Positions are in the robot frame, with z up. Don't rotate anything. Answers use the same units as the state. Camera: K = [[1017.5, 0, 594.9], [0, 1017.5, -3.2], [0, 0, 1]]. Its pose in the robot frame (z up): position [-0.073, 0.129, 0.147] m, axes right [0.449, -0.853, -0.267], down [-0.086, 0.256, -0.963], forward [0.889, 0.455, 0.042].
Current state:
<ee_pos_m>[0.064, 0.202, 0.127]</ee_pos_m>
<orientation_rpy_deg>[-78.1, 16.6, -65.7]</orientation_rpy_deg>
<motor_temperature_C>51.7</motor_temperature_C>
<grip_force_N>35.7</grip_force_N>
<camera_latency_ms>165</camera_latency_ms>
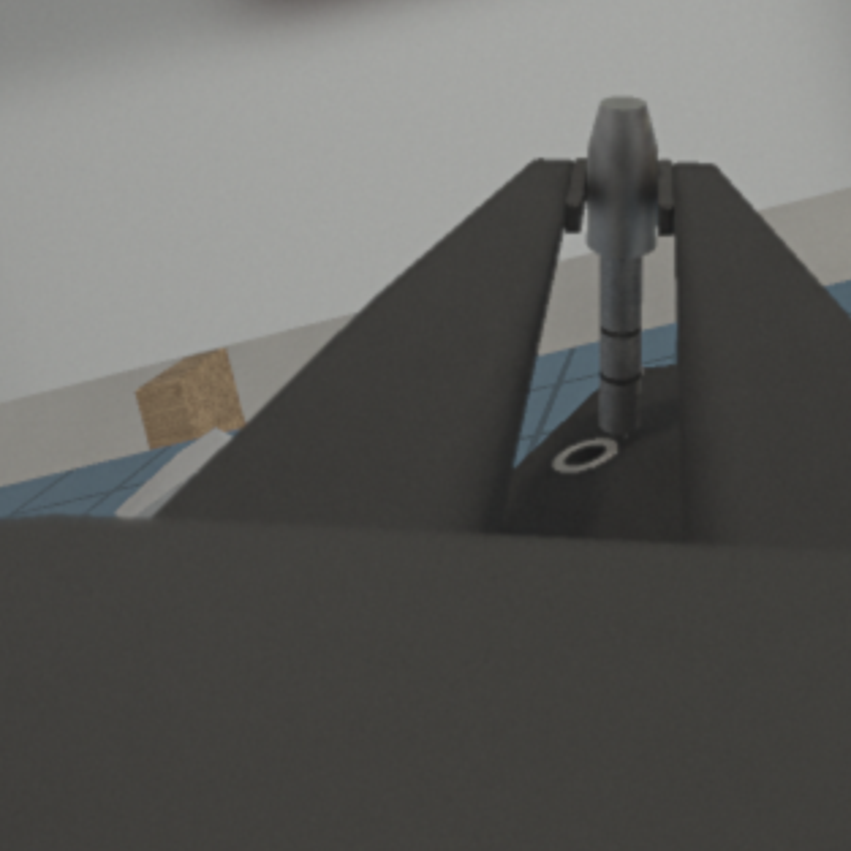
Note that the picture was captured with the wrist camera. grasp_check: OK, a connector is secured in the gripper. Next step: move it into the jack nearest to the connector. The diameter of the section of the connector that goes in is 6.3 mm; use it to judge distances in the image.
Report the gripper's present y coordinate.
0.202
